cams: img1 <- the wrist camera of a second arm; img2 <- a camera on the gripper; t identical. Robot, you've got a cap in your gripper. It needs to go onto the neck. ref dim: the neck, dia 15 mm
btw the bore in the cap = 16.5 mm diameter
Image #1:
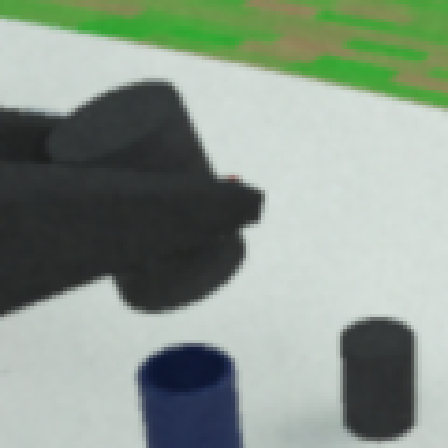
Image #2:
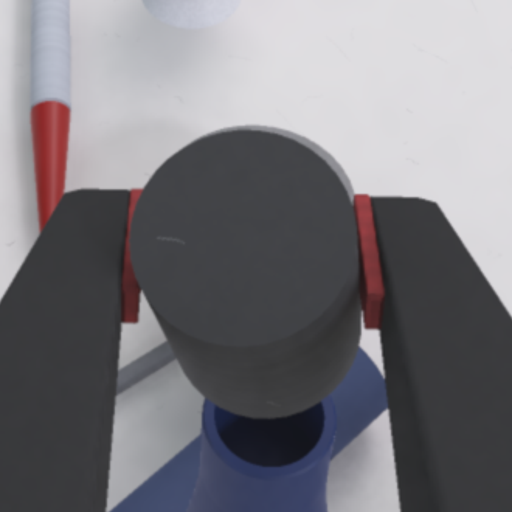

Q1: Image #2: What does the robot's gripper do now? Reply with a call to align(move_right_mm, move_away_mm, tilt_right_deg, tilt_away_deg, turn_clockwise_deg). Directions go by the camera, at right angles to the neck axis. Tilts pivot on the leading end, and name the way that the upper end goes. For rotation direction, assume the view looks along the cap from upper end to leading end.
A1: align(1.4, -2.1, 6, 16, 0)
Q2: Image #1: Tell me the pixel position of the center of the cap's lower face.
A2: [183, 271]
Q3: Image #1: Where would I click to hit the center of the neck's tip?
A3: [185, 368]
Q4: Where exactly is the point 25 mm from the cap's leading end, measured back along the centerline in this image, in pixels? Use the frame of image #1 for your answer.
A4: [116, 129]
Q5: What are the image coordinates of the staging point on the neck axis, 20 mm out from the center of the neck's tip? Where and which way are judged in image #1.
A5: [173, 251]
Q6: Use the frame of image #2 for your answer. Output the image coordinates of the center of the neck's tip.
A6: [269, 415]
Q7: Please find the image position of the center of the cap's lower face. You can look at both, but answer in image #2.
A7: [265, 322]
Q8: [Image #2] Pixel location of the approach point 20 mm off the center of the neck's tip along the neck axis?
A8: [279, 318]
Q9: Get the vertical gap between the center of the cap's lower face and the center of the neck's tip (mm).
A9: 15.4 mm
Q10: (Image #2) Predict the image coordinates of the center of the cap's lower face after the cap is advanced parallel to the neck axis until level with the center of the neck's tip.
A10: [258, 396]
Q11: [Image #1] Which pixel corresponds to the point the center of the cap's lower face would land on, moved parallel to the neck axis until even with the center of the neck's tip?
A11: [193, 360]
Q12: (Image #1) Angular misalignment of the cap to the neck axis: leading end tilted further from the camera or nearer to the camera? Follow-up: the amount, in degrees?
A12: Further, 3 degrees
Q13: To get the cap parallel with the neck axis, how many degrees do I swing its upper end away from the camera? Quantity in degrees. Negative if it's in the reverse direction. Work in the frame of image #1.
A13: 3
